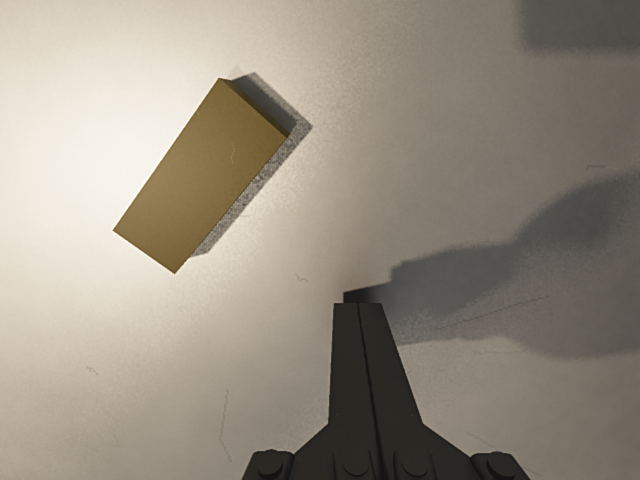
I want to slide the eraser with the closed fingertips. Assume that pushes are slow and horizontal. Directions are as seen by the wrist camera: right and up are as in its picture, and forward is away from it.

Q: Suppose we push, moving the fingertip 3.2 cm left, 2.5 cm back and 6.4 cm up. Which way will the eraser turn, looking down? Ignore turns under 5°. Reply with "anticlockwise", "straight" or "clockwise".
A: anticlockwise

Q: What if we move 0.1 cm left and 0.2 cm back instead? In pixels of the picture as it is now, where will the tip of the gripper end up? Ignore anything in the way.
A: [355, 334]

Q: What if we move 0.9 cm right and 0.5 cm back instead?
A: [384, 337]

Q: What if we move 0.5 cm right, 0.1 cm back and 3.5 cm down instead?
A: [372, 437]
